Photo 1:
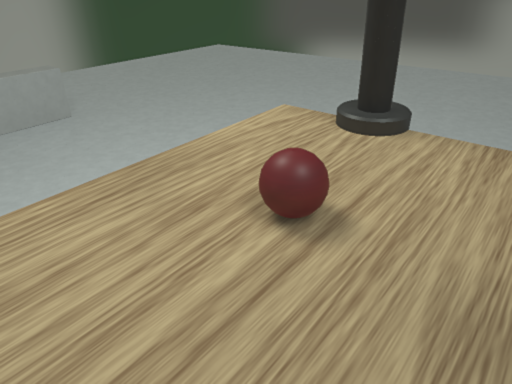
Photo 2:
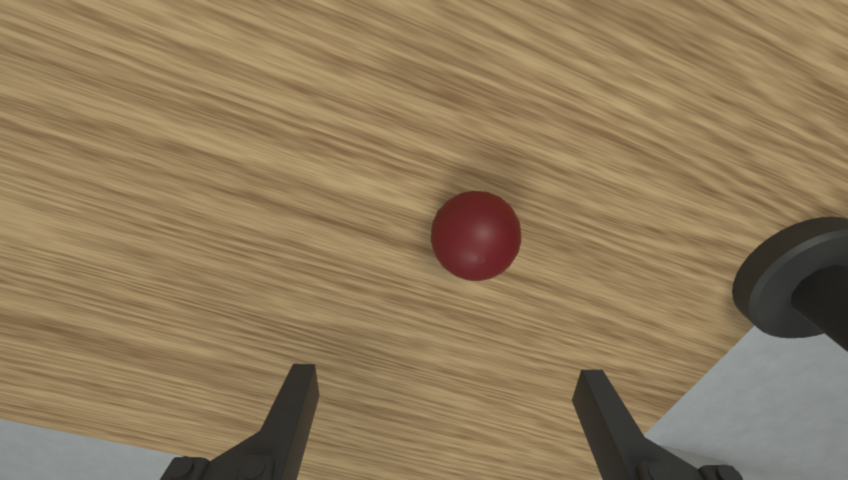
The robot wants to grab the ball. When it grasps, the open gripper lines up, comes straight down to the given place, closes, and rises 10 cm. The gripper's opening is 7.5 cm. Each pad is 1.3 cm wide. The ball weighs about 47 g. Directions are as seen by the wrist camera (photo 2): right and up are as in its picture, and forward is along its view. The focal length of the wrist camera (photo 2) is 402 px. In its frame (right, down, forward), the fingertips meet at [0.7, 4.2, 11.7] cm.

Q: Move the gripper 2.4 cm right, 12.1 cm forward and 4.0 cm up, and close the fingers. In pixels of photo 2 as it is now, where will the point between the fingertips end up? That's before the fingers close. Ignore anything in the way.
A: [476, 242]

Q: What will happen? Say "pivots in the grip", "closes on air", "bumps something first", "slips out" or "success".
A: success

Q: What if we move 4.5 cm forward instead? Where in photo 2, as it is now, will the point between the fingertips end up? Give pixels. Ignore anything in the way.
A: [441, 343]

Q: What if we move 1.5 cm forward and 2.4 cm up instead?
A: [444, 294]

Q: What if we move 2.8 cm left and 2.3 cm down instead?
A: [352, 461]
